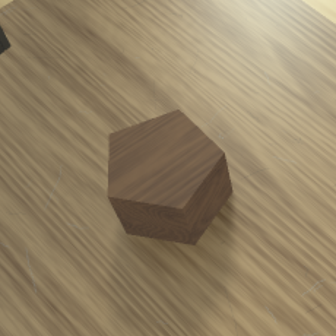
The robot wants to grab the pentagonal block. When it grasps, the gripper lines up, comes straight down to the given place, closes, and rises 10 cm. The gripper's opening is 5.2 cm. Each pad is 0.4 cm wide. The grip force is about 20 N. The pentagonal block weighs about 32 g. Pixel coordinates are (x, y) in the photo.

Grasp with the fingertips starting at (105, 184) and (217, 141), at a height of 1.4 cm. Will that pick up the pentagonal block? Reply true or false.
true
